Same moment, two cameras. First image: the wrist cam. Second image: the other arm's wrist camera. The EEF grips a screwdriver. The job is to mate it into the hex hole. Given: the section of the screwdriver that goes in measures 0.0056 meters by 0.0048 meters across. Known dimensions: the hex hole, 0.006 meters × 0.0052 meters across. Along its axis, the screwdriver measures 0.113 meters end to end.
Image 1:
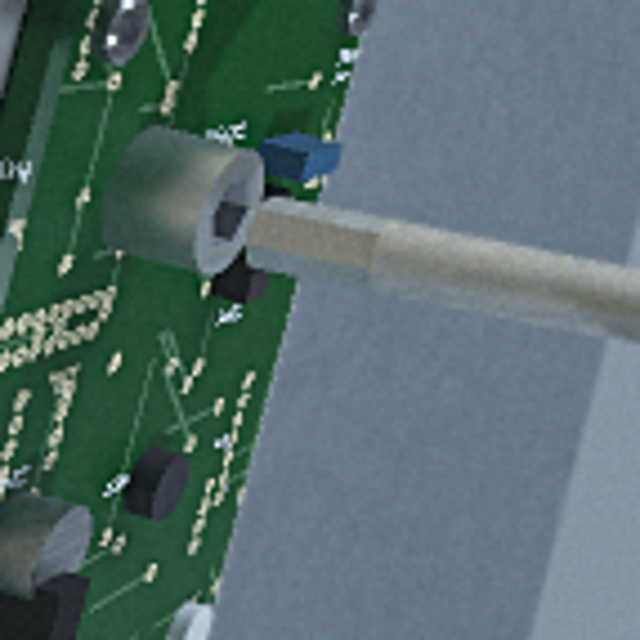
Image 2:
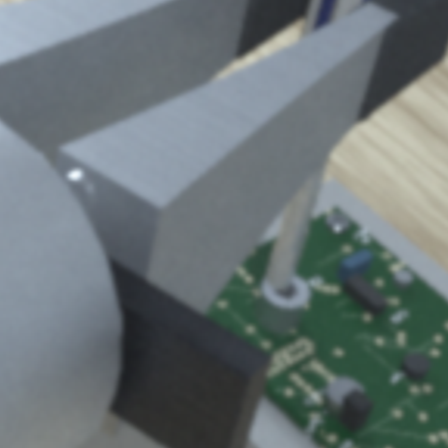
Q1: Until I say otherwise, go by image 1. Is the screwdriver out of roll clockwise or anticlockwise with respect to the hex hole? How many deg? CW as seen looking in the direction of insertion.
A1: Can't tell exactly from this view: probably between 12 degrees clockwise and 16 degrees anticlockwise. I'd look again from closer, or from another side.
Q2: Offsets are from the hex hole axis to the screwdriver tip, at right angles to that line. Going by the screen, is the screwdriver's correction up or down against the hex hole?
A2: The correction is up on the screen.
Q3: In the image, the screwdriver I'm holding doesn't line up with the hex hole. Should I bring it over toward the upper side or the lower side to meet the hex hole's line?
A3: upper
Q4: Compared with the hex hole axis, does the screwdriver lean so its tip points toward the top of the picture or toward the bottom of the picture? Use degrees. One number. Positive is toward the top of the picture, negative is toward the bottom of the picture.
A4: -3
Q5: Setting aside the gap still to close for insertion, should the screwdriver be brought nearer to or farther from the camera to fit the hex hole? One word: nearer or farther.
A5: farther
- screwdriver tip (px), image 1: (257, 230)
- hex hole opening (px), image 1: (230, 212)
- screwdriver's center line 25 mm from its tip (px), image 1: (573, 293)
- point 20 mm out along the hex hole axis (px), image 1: (471, 276)
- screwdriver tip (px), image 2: (277, 282)
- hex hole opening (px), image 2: (285, 290)
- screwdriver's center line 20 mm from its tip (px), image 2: (301, 204)
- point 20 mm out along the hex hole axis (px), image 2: (309, 217)
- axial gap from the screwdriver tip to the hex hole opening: 4 mm
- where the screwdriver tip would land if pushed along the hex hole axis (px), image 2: (273, 296)
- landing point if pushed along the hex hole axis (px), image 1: (209, 217)
